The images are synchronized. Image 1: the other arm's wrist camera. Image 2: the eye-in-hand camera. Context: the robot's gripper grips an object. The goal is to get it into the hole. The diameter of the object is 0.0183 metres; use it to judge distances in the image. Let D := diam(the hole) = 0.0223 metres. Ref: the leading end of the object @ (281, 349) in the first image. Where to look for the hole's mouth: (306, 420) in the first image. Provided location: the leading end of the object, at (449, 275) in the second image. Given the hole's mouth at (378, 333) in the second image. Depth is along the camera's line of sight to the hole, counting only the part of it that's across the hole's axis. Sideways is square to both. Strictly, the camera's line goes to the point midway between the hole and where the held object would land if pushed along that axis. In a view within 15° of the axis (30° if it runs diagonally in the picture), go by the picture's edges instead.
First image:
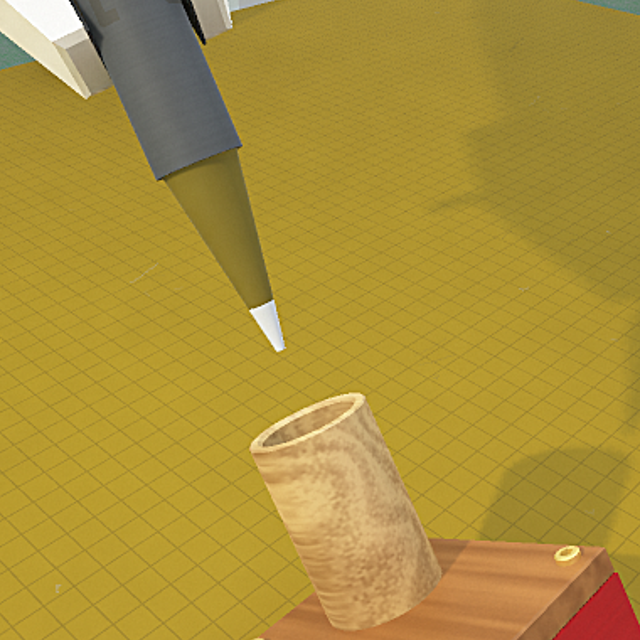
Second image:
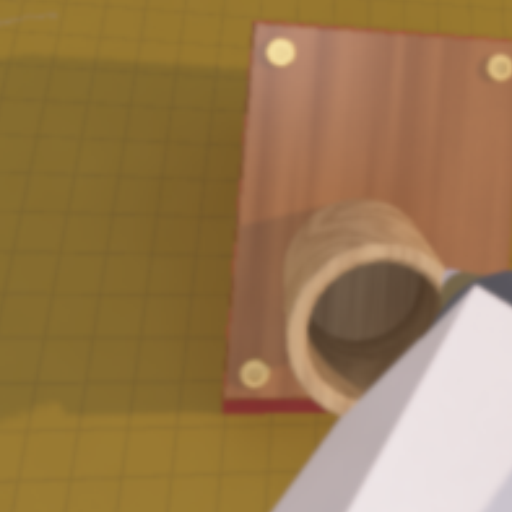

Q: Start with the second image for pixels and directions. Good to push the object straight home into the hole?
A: Not yet. Move the object 13 mm left and 8 mm away from the camera. Then push it straight in.
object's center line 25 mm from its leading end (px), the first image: (231, 236)
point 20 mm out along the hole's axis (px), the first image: (269, 339)
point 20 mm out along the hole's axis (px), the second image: (392, 373)
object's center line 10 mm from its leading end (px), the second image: (461, 291)
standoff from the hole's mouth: 19 mm
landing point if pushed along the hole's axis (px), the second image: (429, 248)
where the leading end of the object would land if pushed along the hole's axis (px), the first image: (318, 432)
